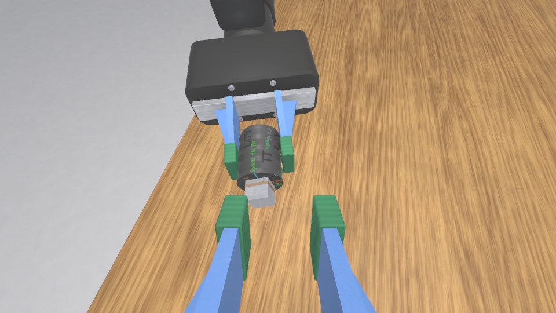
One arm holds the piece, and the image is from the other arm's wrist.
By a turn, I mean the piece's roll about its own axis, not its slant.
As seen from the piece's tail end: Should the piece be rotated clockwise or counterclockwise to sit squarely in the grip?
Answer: Counterclockwise
